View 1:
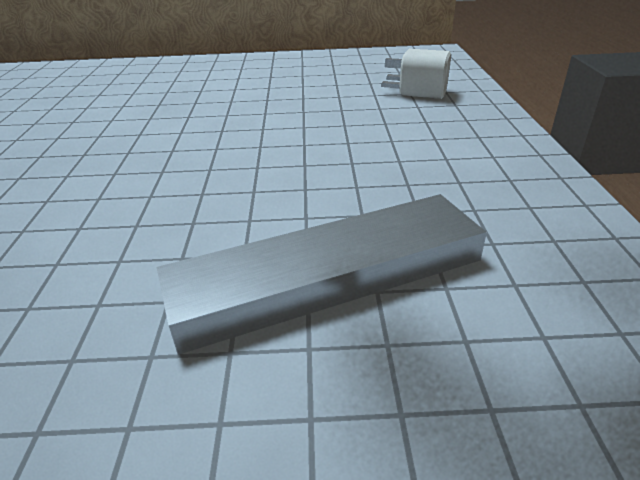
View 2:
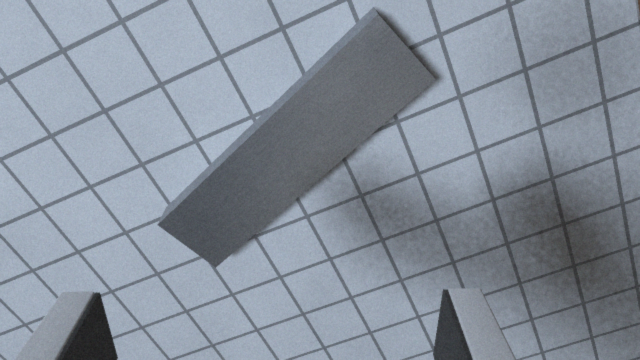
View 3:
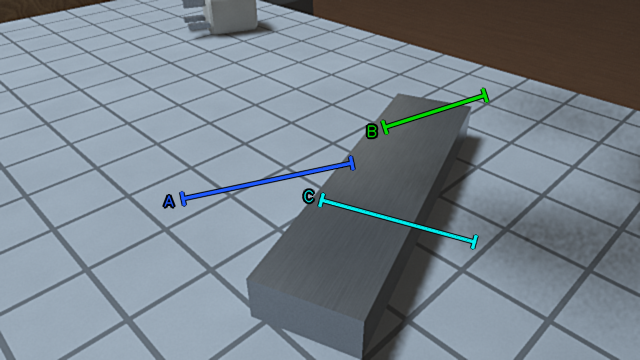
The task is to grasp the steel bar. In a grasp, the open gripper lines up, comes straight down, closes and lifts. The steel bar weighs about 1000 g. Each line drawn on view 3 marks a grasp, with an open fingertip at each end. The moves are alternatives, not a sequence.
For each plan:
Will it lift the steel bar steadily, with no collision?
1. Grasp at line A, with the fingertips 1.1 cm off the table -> No
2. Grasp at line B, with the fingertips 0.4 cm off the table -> No
